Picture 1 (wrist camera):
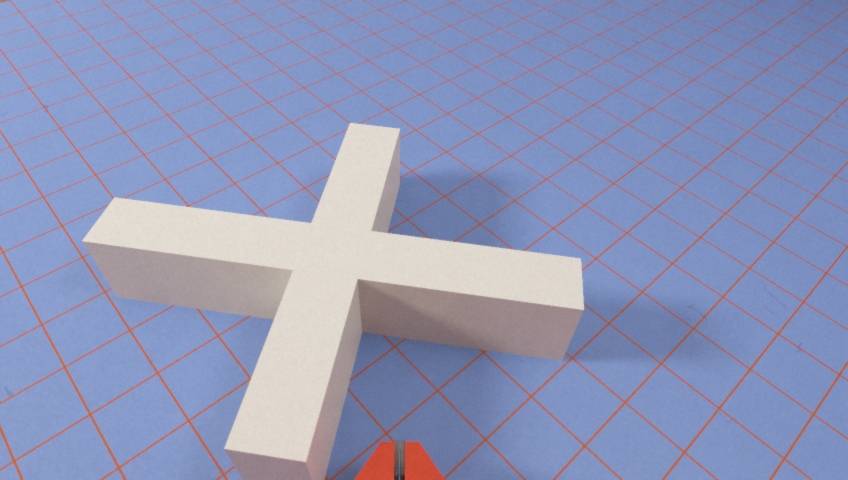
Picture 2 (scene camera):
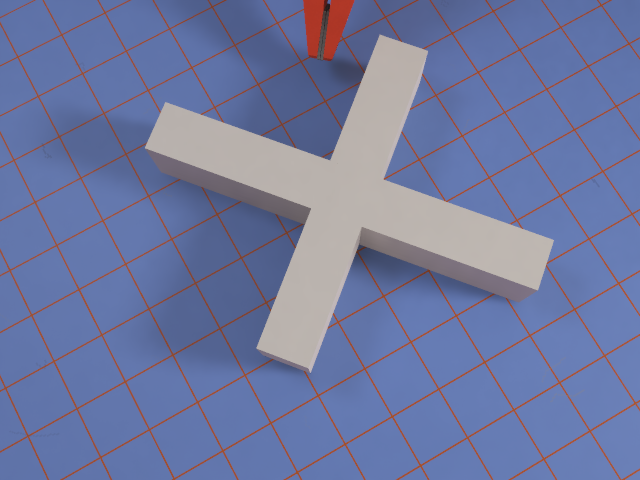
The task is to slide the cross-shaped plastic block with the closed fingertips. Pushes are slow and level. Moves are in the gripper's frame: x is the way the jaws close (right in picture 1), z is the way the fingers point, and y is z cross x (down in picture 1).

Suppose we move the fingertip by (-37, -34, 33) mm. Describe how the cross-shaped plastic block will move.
It slides, and turns clockwise by about 20° (seen from above).

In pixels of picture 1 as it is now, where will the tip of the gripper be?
(292, 319)

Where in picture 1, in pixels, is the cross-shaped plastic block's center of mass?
(337, 278)
